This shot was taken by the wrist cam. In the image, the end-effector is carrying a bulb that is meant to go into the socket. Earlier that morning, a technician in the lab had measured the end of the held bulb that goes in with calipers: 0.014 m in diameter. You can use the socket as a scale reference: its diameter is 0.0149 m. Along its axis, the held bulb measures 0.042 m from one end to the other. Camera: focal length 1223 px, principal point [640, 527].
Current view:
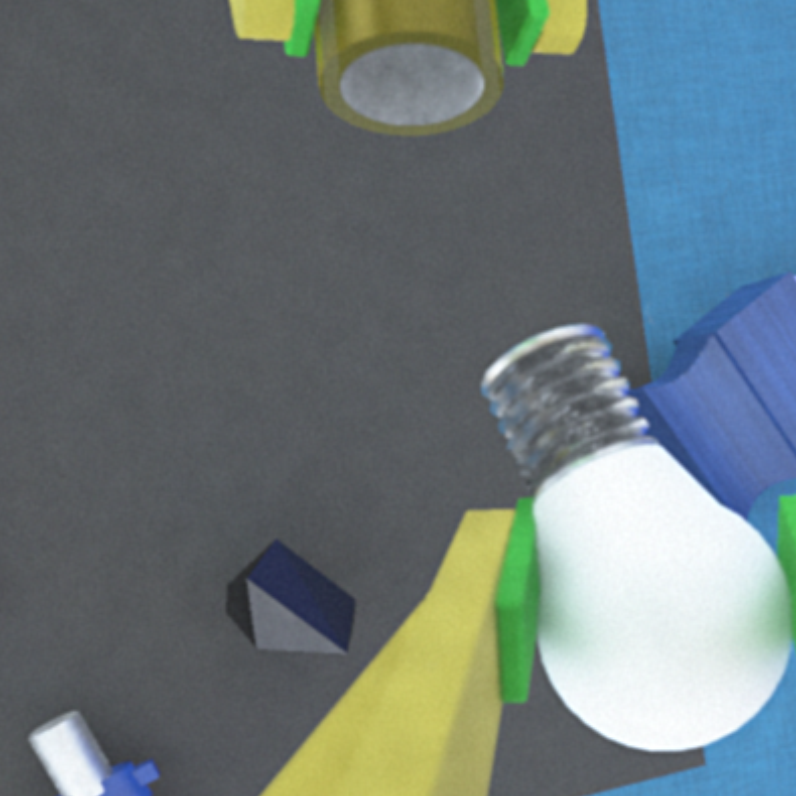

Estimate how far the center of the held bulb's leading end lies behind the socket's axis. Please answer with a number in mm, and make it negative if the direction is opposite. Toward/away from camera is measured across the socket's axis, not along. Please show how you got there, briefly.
Leading end at [541, 358], socket at [412, 87]
Gap along the axis ≈ 31.3 mm
Pushed straight in, it lands at [508, 81]
Its miss has a component of 1.5 px away from the viewer
Scale that way ≈ 5.41 px/mm
Offset = 1.5 / 5.41 = 0.3 mm
Answer: 0.3
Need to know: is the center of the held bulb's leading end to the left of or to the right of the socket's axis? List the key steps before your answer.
Leading end at [541, 358], socket at [412, 87]
Gap along the axis ≈ 31.3 mm
Pushed straight in, it lands at [508, 81]
Its miss has a component of 96.0 px to the right
Scale that way ≈ 9.49 px/mm
Offset = 96.0 / 9.49 = 10.1 mm
Answer: Right
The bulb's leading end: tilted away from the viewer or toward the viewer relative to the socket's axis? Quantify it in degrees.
2° away
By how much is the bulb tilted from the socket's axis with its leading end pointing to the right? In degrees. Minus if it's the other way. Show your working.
Leading end at [541, 358]
30 mm back along its center line: [667, 625]
If it were straight, that would be at [576, 652]
The difference has a component of 92.0 px to the right
At about 10.36 px/mm, that's 92.0 / 10.36 = 8.9 mm
Its tail end leans asin(8.9 / 30) = 17° that way, so its leading end points to the left
Answer: -17
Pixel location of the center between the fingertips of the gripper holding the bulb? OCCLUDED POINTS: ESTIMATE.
[660, 539]
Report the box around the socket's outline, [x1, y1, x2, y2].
[340, 44, 482, 125]
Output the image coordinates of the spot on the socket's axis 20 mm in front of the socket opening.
[430, 262]
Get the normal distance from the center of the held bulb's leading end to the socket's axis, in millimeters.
10.1
